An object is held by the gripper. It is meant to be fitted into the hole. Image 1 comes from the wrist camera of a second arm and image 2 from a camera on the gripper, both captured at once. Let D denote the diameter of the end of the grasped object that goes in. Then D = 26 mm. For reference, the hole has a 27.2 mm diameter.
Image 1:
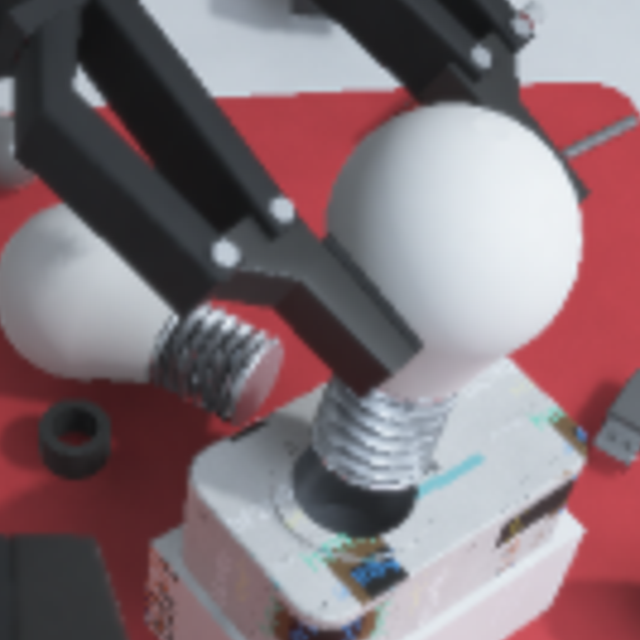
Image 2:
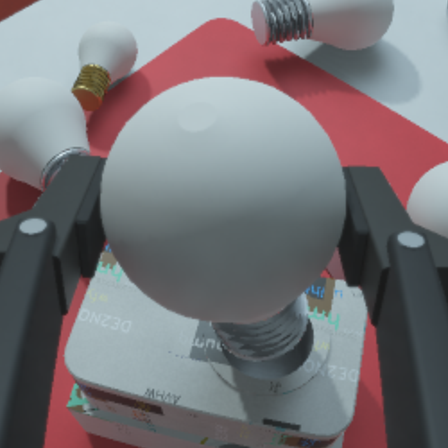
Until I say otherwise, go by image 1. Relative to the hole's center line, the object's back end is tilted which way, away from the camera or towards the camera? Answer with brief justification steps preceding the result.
If it were straight, the object would be seen about 39° from end-on
It's seen about 49° from end-on
Its back end leans 49 - 39 = 10° away from the camera, so its lower end points towards the camera
Answer: Away
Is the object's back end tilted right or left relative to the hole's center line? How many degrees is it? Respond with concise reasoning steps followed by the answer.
Lower end at (368, 448)
50 mm back along its center line: (443, 258)
If it were straight, that would be at (408, 278)
The difference has a component of 30.7 px right
At about 5.4 px/mm, that's 30.7 / 5.4 = 5.7 mm
Its back end leans asin(5.7 / 50) = 7° that way, so its lower end points left
Answer: 7° right
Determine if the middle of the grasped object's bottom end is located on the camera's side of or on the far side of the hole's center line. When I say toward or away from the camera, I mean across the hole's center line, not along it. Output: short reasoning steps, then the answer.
Image 1: lower end at (368, 448), hole at (354, 485)
Image 2: lower end at (261, 319), hole at (266, 334)
Let g be the gap along the axis, d the offset away from image 1's camera, and s the offset to the right in image 1
s ≈ 1.0 mm
In image 1 it looks 8.0 mm out along the axis: 0.61 g + 0.79 d = 8.0
In image 2 it looks 3.6 mm out along the axis: 0.39 g - 0.57 d + 0.72 s = 3.6
Solving: g = 10.4 mm, d = 2.1 mm
Answer: Far side
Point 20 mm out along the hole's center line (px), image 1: (368, 425)
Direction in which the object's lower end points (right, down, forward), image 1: [-0.14, 0.68, 0.71]
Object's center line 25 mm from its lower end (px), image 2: (247, 275)
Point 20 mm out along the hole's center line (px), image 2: (272, 305)
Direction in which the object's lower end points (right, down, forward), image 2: [0.14, 0.66, 0.74]
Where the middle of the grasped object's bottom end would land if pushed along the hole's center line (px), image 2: (258, 334)
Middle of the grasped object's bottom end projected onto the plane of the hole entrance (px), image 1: (361, 478)
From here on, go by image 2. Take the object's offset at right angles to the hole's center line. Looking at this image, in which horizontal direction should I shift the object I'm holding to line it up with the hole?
To the right.
